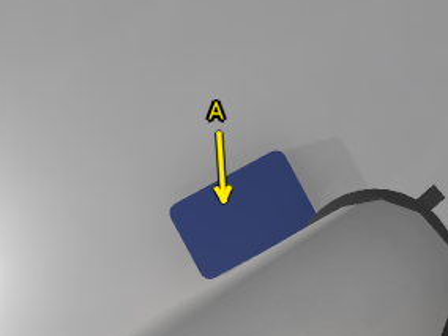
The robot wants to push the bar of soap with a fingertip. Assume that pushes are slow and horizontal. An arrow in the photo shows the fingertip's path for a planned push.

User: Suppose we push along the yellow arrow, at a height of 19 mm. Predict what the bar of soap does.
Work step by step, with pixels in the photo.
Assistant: The push goes from [218, 133] to [223, 200].
In the photo, it goes mostly down.
The center of mass is at [244, 214].
The push's line passes left of the center of mass.
Pushing down, left of the center of mass, turns it counterclockwise.
Answer: It slides, and turns counterclockwise by about 15° (seen from above).
